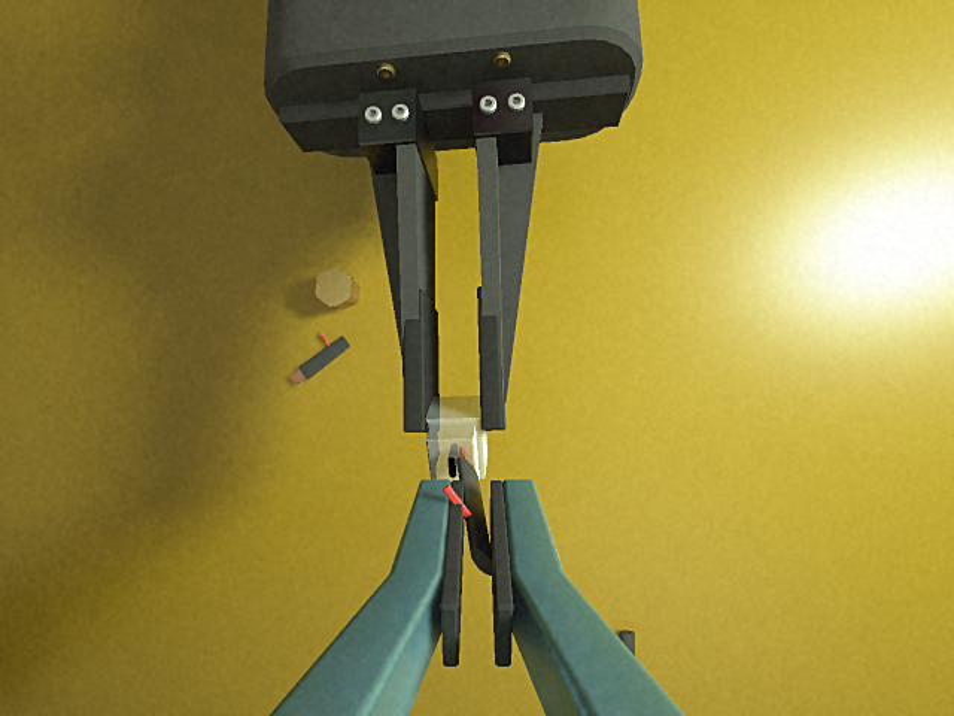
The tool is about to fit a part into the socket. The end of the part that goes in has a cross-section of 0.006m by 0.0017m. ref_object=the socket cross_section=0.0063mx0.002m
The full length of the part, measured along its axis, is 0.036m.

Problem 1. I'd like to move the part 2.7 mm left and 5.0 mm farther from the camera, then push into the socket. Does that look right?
Not yet. Tilt the part's back end 10° left, pivoting on its tip. Roll it 27° clockwise, as seen from its back end. Then make that move, and push it straight in.

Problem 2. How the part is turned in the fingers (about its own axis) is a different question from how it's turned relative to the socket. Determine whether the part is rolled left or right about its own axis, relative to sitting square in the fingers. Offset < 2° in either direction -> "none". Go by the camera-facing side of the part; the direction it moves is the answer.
Left
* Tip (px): (465, 455)
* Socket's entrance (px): (452, 467)
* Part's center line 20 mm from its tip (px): (473, 505)
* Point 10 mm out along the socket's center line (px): (447, 491)
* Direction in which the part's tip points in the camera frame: [-0.11, -0.34, 0.93]
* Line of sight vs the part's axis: 32°
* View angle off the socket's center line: 34°

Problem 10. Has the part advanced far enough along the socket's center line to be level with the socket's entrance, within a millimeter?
Yes
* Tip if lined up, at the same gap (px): (451, 469)
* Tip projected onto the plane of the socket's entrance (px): (465, 453)
